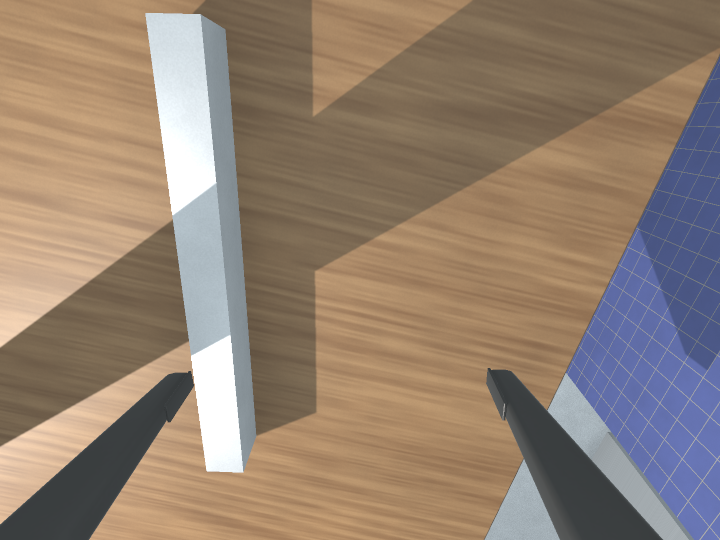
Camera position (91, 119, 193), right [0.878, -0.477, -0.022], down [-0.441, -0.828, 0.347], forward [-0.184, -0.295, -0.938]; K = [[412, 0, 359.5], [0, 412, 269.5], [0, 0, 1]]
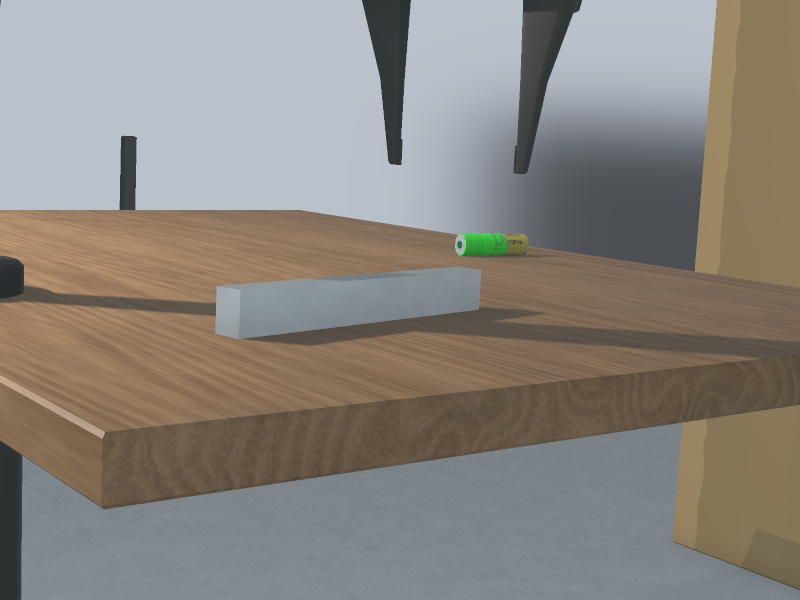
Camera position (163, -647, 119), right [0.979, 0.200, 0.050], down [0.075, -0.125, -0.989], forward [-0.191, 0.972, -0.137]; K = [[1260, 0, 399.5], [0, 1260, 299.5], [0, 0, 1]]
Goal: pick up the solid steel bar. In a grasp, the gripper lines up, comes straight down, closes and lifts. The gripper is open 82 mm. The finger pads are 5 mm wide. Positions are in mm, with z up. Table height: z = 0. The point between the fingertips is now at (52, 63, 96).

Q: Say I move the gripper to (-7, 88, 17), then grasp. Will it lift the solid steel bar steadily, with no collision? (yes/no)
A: yes

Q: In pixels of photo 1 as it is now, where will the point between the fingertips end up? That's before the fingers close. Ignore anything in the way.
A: (216, 286)

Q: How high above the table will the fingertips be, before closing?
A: 17 mm

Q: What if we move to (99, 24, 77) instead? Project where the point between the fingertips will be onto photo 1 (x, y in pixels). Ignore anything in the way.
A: (525, 375)

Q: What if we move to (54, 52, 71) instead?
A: (365, 357)

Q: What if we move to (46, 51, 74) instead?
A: (344, 372)

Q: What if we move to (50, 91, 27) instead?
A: (313, 231)

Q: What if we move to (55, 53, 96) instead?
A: (364, 399)

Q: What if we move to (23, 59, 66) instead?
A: (281, 366)

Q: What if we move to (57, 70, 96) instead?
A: (344, 352)

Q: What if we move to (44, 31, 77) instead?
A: (369, 423)
